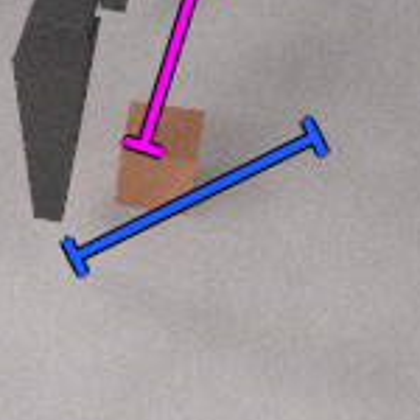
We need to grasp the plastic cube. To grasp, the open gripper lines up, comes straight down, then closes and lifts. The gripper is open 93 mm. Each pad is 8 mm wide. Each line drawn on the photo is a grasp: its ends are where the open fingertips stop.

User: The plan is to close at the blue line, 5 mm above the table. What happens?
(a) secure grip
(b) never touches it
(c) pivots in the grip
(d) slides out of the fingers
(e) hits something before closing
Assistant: d
